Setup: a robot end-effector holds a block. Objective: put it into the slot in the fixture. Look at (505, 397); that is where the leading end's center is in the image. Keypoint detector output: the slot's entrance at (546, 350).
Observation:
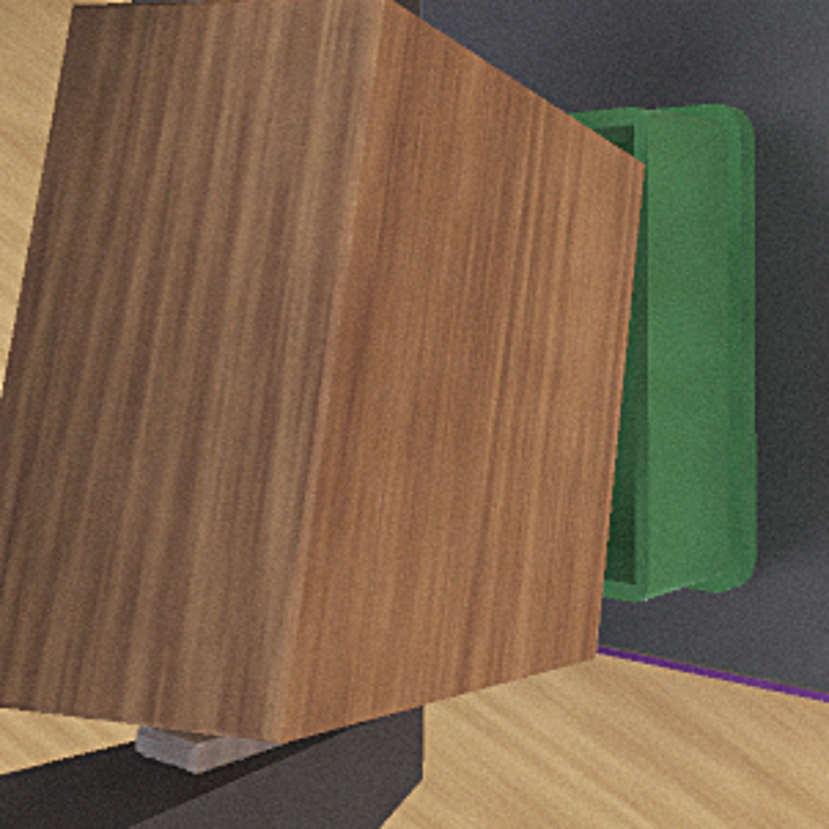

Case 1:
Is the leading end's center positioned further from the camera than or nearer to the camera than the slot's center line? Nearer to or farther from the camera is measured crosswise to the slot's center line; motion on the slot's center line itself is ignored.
nearer
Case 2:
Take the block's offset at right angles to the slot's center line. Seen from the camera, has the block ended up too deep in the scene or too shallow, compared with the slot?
Too shallow
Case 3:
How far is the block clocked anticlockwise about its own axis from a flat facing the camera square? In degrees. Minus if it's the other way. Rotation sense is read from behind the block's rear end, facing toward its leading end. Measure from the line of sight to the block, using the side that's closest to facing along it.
6
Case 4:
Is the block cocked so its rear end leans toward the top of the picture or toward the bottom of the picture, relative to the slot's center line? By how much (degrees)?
up, 8°
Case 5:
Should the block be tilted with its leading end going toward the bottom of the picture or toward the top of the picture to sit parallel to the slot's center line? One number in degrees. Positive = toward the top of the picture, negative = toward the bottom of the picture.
8
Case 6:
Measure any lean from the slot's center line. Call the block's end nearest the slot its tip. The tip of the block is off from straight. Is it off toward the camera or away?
away
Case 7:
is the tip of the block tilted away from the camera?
yes
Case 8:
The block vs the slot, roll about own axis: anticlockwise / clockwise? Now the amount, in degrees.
0°
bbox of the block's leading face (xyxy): [366, 168, 641, 652]
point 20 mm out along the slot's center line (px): (403, 361)
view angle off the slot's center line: 47°
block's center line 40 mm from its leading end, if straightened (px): (105, 441)
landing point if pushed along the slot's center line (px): (605, 386)
